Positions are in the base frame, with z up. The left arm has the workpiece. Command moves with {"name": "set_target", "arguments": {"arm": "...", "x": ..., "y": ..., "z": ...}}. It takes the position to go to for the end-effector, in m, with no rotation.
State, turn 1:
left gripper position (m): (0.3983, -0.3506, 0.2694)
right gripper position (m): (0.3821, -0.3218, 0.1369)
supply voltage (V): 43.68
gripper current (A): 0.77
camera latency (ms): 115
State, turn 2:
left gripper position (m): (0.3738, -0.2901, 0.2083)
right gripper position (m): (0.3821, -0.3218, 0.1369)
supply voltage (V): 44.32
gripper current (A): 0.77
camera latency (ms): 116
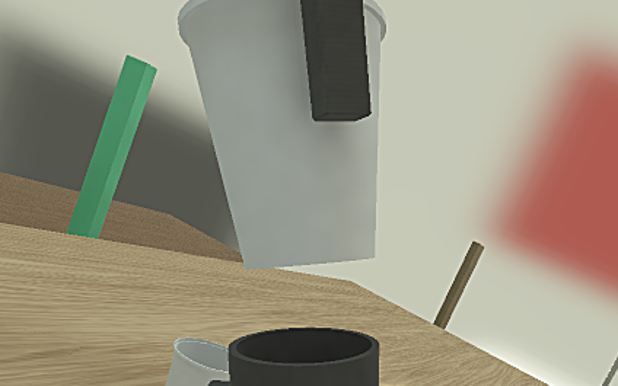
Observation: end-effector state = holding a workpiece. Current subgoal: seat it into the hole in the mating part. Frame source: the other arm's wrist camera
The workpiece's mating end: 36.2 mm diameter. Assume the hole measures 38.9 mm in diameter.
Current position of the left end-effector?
(0.3738, -0.2901, 0.2083)
